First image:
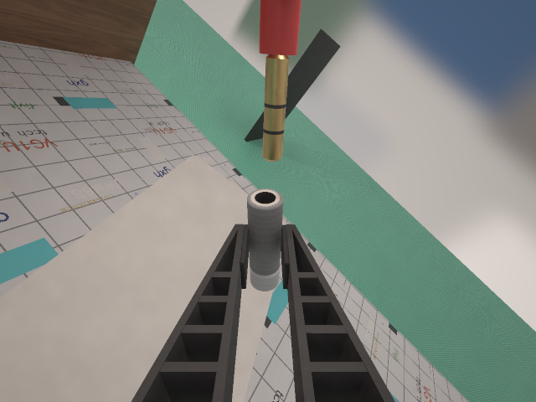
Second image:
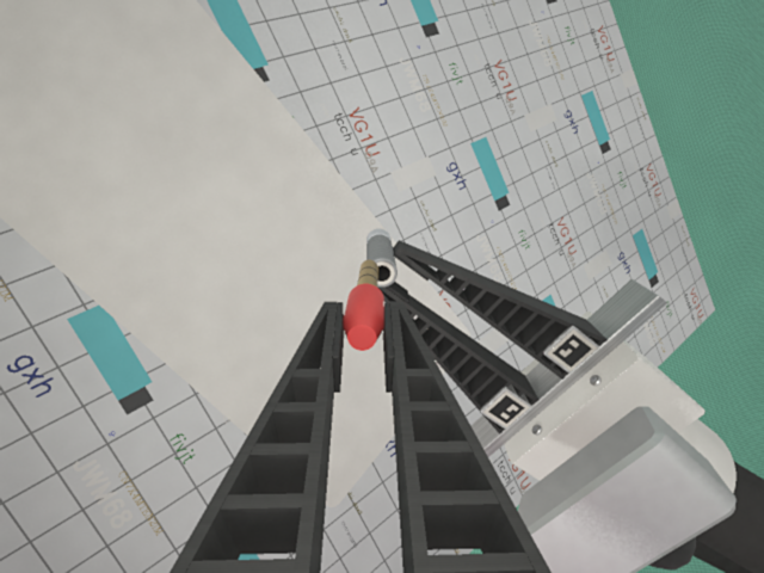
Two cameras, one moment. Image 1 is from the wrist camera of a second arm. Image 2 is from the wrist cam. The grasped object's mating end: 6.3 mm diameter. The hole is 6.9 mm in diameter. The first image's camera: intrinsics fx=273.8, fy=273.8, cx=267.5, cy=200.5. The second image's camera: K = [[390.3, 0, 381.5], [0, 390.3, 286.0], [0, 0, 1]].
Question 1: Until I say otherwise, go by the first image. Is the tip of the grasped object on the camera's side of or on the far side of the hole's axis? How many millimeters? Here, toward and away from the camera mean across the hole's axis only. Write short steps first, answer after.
The first image: leading end at [272, 159], hole at [265, 197]
The second image: leading end at [369, 267], hole at [382, 273]
Let g be the gap along the axis, d the offset away from the first image's camera, and s the offset to the right in the first image
s ≈ 2.0 mm
In the first image it looks 12.5 mm out along the axis: 0.82 g + 0.57 d - 0.01 s = 12.5
In the second image it looks -2.5 mm out along the axis: 0.39 g - 0.64 d - 0.67 s = -2.5
Solving: g = 9.8 mm, d = 7.8 mm
So: 7.8 mm to the far side
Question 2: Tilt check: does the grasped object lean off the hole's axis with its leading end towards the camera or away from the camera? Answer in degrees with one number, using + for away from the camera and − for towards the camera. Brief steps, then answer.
If it were straight, the grasped object would be seen about 63° from end-on
It's seen about 68° from end-on
Its tail end leans 68 - 63 = 5° away from the camera, so its leading end points towards the camera
So: -5
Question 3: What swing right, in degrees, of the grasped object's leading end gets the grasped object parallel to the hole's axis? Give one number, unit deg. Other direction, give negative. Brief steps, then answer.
Leading end at [272, 159]
30 mm back along its center line: [277, 53]
If it were straight, that would be at [274, 54]
The difference has a component of 3.5 px right
At about 3.81 px/mm, that's 3.5 / 3.81 = 0.9 mm
Its tail end leans asin(0.9 / 30) = 2° that way, so its leading end points left
So: 2
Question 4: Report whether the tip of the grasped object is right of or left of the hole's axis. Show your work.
Leading end at [272, 159], hole at [265, 197]
Gap along the axis ≈ 9.9 mm
Pushed straight in, it lands at [271, 184]
Its miss has a component of 6.1 px right
Scale that way ≈ 3.01 px/mm
Offset = 6.1 / 3.01 = 2.0 mm
So: right
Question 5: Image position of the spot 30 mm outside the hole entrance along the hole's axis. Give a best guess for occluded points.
[265, 102]
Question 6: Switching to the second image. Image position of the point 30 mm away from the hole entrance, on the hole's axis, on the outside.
[385, 310]
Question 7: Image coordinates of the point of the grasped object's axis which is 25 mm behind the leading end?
[366, 293]
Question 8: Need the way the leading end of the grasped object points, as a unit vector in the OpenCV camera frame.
[0.00, -0.35, 0.94]
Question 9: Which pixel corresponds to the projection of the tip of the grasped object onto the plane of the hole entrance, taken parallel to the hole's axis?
[369, 257]
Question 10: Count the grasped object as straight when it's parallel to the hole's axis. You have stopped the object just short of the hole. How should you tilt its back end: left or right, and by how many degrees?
Right, 2°
